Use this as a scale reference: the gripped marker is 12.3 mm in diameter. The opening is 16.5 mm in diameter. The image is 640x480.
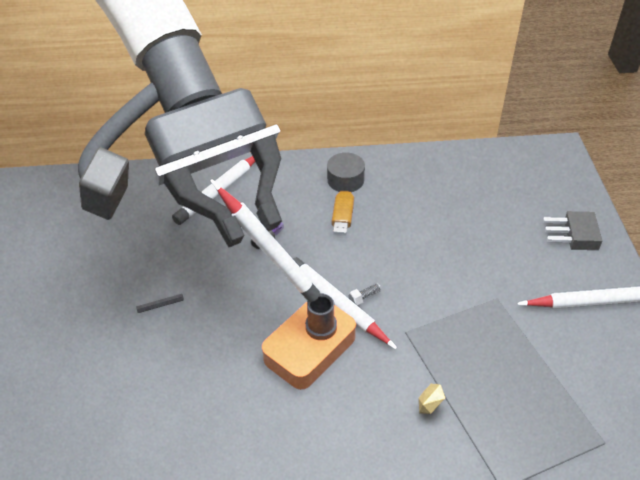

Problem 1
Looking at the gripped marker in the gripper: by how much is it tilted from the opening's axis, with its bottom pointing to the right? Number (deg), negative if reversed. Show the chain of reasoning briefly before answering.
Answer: Bottom at (314, 296)
50 mm back along its center line: (276, 254)
If it were straight, that would be at (312, 254)
The difference has a component of 36.6 px to the left
At about 1.36 px/mm, that's 36.6 / 1.36 = 26.9 mm
Its upper end leans asin(26.9 / 50) = 33° that way, so its bottom points to the right
Final answer: 33

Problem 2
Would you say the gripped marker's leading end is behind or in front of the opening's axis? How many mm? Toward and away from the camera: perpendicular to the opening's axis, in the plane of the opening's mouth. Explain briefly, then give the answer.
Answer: Bottom at (314, 296), opening at (320, 303)
Gap along the axis ≈ 3.1 mm
Pushed straight in, it lands at (314, 299)
Its miss has a component of 4.6 px away from the viewer
Scale that way ≈ 1.02 px/mm
Offset = 4.6 / 1.02 = 4.5 mm
Final answer: behind, 4.5 mm

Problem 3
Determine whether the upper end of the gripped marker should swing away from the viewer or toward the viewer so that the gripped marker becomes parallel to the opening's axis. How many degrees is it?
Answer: toward, 13°
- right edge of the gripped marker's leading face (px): (319, 293)
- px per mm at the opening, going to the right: 1.3
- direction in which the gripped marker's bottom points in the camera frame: [0.56, 0.67, 0.48]
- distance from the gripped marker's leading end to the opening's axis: 6.5 mm
